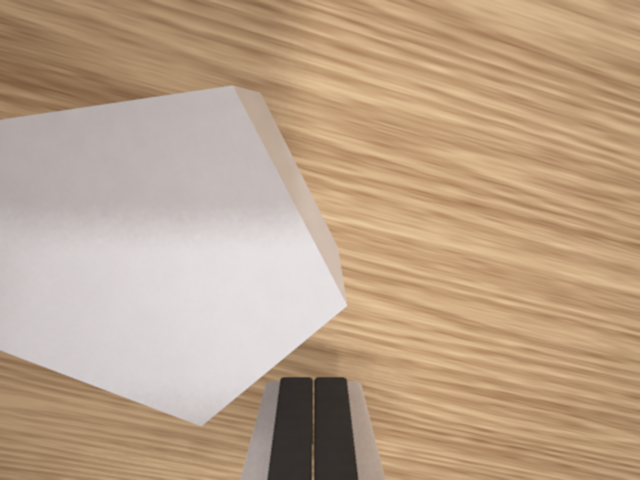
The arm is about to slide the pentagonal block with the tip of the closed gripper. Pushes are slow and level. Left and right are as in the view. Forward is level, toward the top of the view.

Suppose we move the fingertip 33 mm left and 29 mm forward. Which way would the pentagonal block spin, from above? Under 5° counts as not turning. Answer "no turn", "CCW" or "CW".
CW
